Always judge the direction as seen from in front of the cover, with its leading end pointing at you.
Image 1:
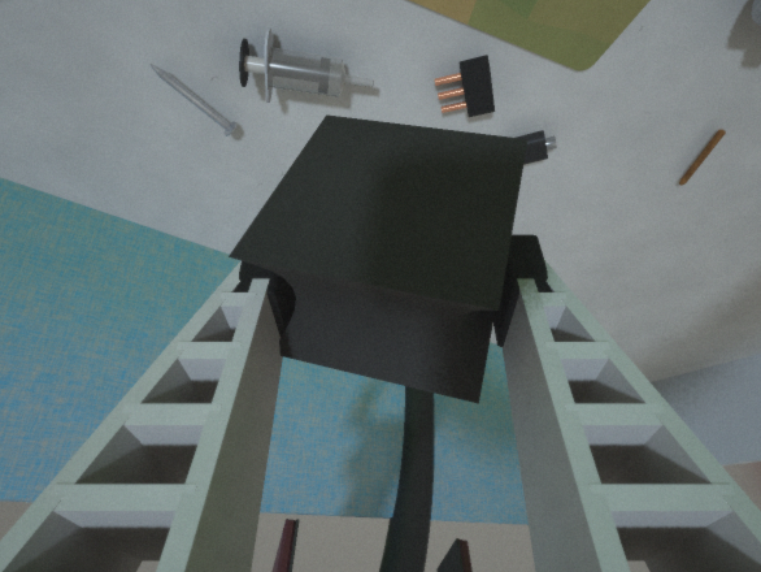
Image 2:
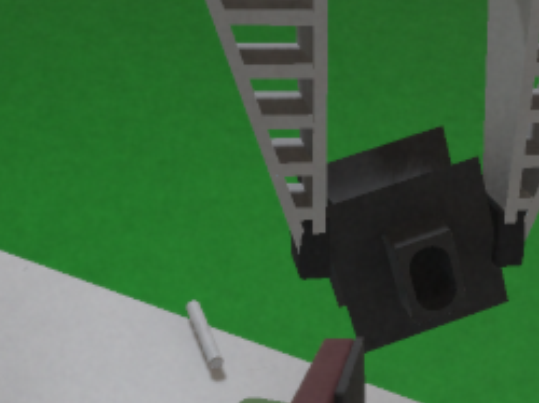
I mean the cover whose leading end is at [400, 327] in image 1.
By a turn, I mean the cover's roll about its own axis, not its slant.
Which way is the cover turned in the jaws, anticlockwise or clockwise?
Anticlockwise
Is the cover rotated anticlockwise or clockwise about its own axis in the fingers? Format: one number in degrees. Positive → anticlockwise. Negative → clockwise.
16
